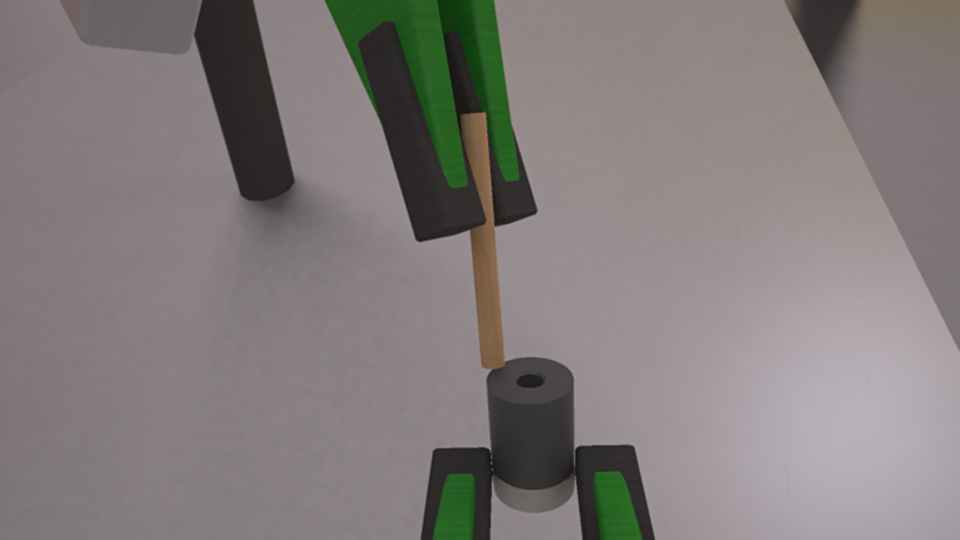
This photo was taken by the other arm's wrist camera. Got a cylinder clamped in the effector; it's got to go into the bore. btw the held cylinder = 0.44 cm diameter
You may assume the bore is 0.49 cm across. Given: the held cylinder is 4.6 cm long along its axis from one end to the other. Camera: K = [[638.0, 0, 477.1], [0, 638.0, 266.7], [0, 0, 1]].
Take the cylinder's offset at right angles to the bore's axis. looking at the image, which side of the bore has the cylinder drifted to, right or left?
left

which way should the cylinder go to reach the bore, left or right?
right

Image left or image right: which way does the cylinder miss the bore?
Image left

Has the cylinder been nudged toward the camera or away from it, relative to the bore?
Away from it

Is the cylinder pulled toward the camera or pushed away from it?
pushed

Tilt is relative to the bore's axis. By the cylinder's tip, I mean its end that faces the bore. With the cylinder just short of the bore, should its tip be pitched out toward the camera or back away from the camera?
Back away from the camera
